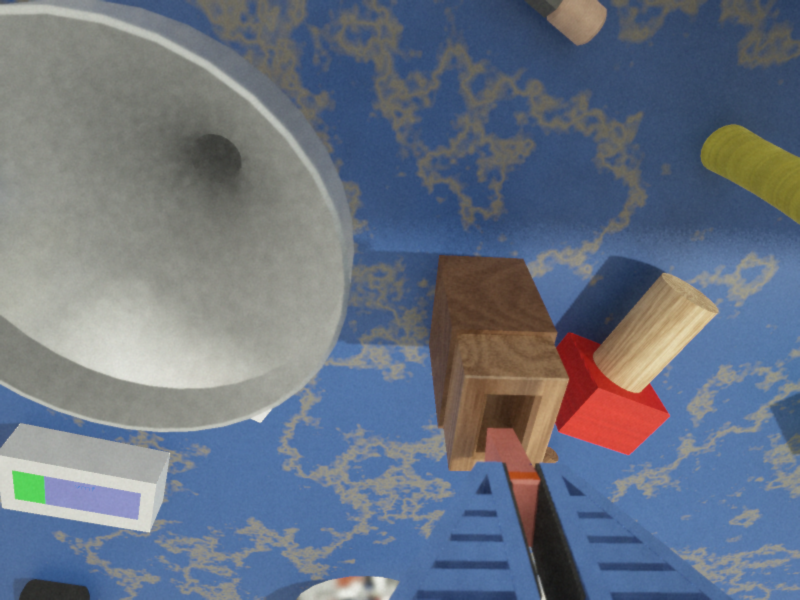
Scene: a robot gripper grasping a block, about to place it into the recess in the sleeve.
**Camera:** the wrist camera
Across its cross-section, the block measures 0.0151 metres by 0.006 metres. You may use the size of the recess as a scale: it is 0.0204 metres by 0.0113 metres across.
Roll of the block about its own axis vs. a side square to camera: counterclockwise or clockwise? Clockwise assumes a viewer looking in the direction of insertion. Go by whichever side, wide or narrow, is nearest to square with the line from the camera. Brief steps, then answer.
Across its leading end, its midline runs from [486, 455] to [506, 456]
Square to the camera, that would run from [487, 459] to [505, 452]
So it's rolled about 26° clockwise
=> clockwise

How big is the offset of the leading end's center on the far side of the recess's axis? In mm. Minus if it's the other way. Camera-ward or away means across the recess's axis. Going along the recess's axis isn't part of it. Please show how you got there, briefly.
Leading end at [496, 456], recess at [505, 428]
Gap along the axis ≈ 5.1 mm
Pushed straight in, it lands at [492, 439]
Its miss has a component of 8.0 px to the far side
Scale that way ≈ 2.77 px/mm
Offset = 8.0 / 2.77 = 2.9 mm
=> 2.9

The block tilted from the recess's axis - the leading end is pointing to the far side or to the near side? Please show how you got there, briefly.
If it were straight, the block would be seen about 52° from end-on
It's seen about 33° from end-on
Its tail end leans 52 - 33 = 19° to the near side, so its leading end points to the far side
=> far side

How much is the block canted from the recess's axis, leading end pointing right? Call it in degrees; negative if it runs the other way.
-6
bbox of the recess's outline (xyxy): [476, 397, 536, 457]
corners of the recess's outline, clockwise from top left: [488, 397], [536, 399], [520, 457], [476, 456]
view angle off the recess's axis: 49°
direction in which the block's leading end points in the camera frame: [-0.04, -0.22, 0.97]
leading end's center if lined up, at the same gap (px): [509, 445]
